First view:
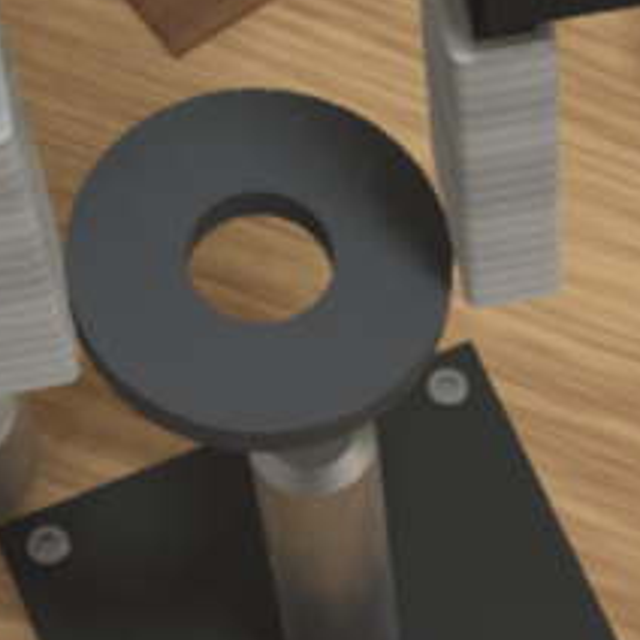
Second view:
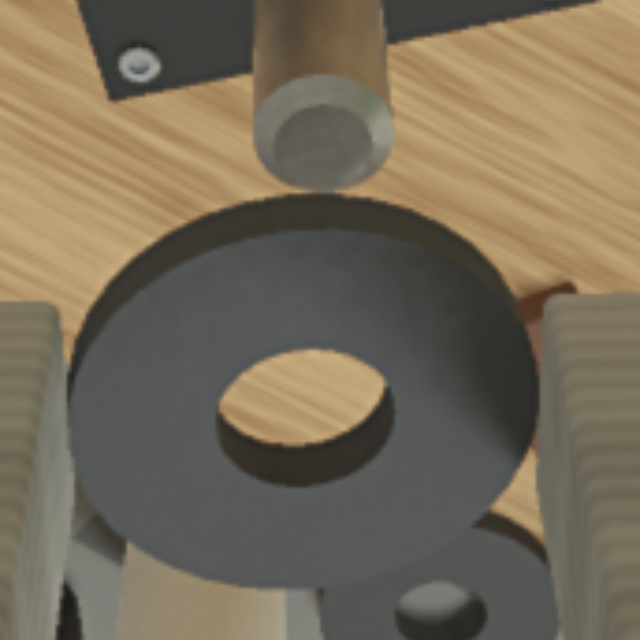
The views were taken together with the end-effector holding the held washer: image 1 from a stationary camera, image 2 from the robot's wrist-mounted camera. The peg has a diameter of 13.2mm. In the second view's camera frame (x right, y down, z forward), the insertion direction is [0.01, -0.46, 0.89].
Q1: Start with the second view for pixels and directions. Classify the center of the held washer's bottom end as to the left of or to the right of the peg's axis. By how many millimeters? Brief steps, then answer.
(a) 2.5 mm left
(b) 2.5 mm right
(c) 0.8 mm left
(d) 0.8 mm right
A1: Leading end at (299, 378), peg at (323, 147)
Gap along the axis ≈ 32.5 mm
Pushed straight on, it lands at (295, 144)
Its miss has a component of 27.7 px to the left
Scale that way ≈ 10.87 px/mm
Offset = 27.7 / 10.87 = 2.5 mm
Answer: a

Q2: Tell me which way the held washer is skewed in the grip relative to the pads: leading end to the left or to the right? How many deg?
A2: 5 degrees left

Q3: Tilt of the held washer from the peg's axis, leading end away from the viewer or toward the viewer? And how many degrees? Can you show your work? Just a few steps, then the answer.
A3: If it were straight, the held washer would be seen about 40° from end-on
It's seen about 42° from end-on
Its rear end leans 42 - 40 = 2° away from the viewer, so its leading end points toward the viewer
Answer: 2 degrees toward

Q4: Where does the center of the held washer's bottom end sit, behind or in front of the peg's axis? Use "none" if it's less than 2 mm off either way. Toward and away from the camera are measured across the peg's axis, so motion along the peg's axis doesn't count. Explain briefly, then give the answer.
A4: The second view: leading end at (299, 378), peg at (323, 147)
The first view: leading end at (259, 280), peg at (310, 429)
Let g be the gap along the axis, d the offset away from the second view's camera, and s the offset to the right in the second view
s ≈ -2.5 mm
In the second view it looks 17.7 mm out along the axis: 0.56 g + 0.83 d + 0.01 s = 17.7
In the first view it looks 14.5 mm out along the axis: 0.44 g - 0.9 d + 0.04 s = 14.5
Solving: g = 32.3 mm, d = -0.4 mm
Answer: none
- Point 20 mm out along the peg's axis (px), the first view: (296, 340)
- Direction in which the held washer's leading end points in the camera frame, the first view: [-0.11, 0.36, 0.92]
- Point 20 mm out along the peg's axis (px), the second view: (328, 281)
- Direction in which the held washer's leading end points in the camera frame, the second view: [-0.08, -0.48, 0.87]
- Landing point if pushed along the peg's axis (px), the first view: (285, 431)

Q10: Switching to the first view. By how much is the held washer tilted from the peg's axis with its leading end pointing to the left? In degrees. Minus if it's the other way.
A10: 5

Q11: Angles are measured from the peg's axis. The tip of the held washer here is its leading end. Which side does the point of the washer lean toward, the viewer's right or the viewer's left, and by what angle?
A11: The viewer's left, 5°
